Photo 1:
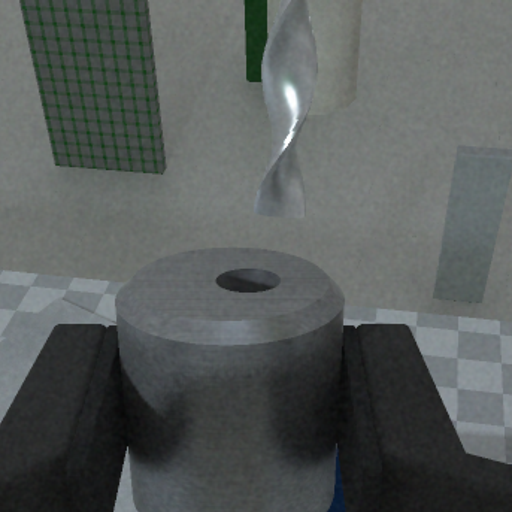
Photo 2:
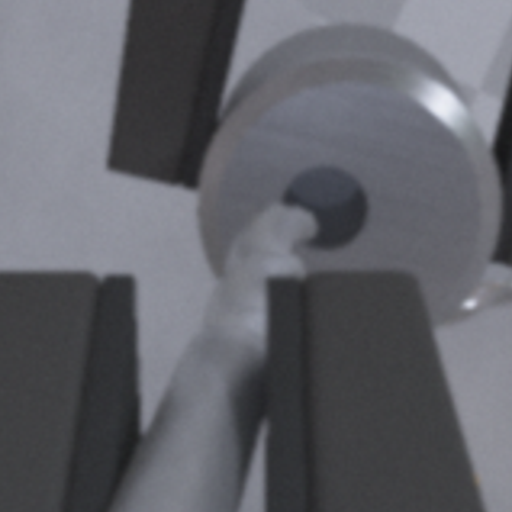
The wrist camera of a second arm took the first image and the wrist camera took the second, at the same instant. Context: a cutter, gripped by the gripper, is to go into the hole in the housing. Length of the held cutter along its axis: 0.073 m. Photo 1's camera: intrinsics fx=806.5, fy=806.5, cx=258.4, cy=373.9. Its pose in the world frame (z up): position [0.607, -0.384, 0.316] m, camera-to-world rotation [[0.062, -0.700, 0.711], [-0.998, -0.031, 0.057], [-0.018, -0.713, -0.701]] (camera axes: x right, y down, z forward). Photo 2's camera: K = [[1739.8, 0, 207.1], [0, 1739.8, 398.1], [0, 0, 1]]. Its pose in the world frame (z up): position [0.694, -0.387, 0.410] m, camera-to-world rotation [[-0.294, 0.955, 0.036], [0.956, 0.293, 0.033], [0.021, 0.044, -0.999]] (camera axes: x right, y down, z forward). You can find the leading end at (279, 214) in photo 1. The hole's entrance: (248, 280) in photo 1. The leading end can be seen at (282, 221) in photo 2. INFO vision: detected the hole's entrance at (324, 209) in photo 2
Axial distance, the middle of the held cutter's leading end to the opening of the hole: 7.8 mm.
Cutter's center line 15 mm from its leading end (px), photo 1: (289, 71)
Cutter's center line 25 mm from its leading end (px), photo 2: (253, 300)
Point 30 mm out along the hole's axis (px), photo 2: (325, 297)
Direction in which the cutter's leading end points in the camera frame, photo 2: [0.12, -0.31, 0.94]
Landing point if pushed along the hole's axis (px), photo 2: (284, 201)
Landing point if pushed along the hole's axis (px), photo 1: (278, 279)
